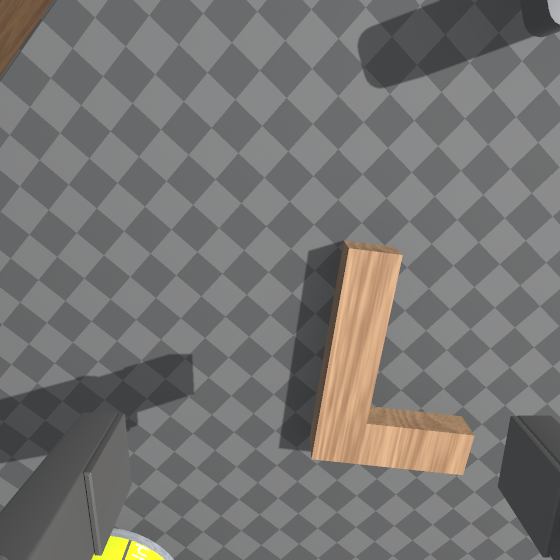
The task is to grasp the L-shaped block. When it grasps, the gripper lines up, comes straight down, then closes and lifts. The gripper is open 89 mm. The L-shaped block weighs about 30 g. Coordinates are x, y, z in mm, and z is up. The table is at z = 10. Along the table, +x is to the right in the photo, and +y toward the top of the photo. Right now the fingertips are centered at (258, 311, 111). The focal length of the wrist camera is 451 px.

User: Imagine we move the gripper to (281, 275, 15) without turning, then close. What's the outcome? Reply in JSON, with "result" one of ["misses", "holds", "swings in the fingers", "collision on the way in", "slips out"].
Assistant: {"result": "holds"}

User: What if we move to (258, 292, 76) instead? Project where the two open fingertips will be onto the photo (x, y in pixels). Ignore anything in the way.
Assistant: (168, 428) and (443, 430)

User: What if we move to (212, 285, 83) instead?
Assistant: (17, 461) and (302, 463)

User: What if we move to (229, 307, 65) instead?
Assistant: (85, 371) and (350, 373)

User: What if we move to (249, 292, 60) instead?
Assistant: (152, 402) and (401, 404)

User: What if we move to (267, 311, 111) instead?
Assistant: (165, 449) and (539, 451)

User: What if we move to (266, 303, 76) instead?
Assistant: (190, 400) and (471, 402)

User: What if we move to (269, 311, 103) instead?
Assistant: (181, 430) and (531, 432)
